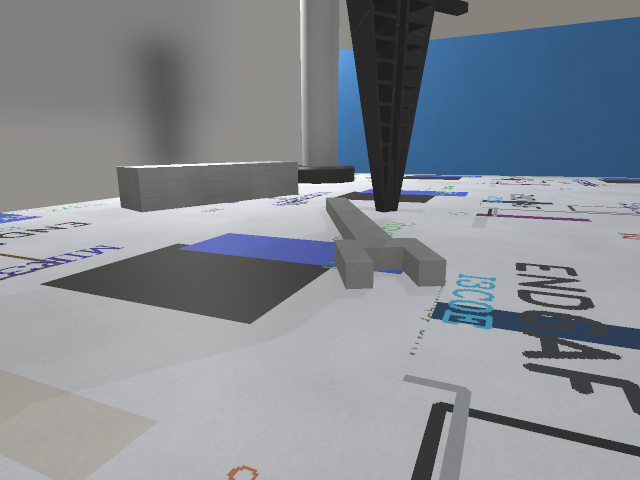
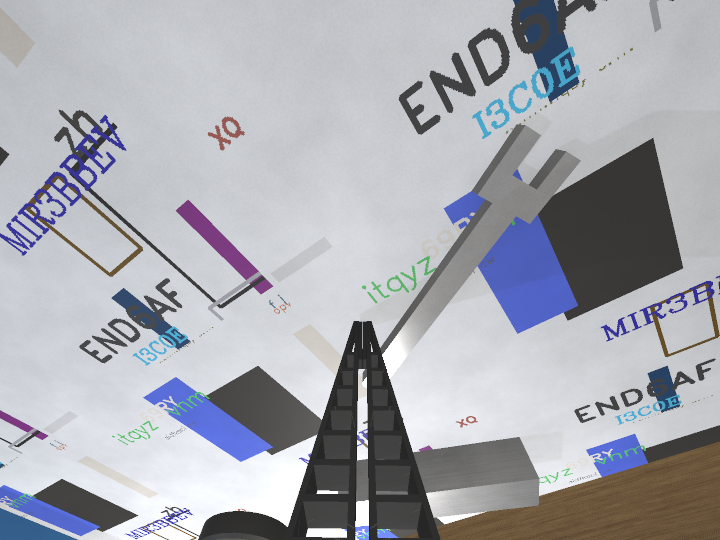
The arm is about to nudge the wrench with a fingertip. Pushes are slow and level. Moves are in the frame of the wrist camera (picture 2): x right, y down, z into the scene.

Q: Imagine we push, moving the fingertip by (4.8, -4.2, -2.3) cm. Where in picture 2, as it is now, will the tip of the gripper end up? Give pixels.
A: (455, 253)

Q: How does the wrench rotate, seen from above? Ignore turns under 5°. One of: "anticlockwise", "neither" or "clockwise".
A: neither
